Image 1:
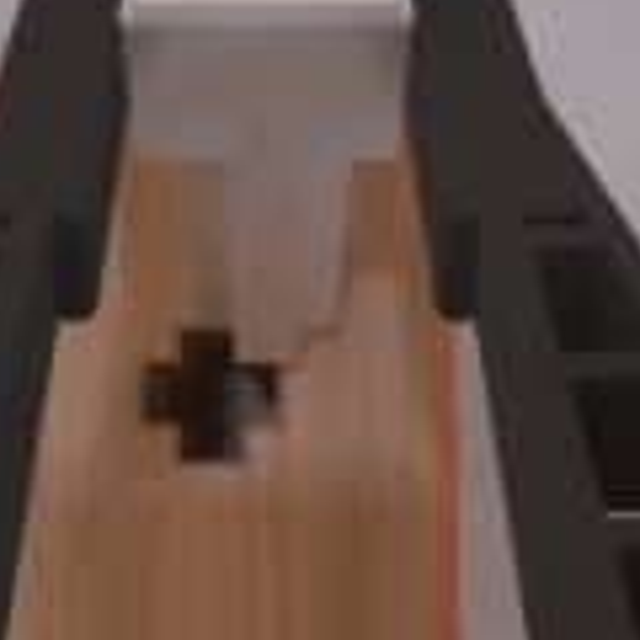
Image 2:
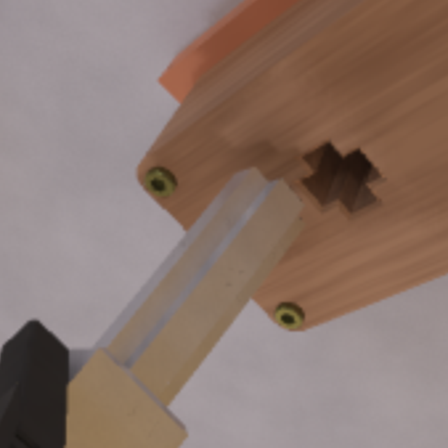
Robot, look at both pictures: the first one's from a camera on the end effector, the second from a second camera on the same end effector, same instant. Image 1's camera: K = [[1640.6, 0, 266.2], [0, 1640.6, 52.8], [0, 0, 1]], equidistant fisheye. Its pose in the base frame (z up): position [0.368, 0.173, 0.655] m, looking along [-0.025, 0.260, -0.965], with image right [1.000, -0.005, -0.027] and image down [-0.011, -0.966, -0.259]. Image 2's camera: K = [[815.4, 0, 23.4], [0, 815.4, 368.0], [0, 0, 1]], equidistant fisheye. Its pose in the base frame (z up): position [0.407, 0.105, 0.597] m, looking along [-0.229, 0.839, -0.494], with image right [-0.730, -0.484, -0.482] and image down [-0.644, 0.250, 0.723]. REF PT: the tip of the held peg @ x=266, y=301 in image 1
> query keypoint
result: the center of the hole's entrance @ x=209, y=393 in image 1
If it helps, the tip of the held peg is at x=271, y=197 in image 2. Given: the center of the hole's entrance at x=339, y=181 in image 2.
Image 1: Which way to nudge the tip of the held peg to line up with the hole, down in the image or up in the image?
Down
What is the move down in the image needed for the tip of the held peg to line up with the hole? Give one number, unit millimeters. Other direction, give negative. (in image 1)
9.1
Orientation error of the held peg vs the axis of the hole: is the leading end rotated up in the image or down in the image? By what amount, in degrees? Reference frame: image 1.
Down, 20°
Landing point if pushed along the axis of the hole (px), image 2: x=281, y=176
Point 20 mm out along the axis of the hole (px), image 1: x=196, y=381
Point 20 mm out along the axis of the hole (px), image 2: x=311, y=251
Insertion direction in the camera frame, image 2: [0.48, -0.72, 0.49]
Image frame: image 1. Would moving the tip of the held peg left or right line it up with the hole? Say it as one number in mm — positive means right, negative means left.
-6.3
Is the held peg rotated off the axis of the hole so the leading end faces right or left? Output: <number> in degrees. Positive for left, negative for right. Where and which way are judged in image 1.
1
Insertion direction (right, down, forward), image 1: [0.03, 0.26, 0.97]
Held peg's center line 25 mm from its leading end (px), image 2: x=192, y=299
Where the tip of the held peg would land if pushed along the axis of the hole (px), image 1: x=268, y=308
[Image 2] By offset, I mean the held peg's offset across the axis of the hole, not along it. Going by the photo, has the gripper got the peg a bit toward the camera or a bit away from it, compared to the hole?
A bit away from the camera, 4.7 mm.
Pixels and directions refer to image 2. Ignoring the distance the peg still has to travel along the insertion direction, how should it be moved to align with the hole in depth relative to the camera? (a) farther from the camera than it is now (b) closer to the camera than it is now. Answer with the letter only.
b
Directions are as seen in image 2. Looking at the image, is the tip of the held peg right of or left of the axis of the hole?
Left
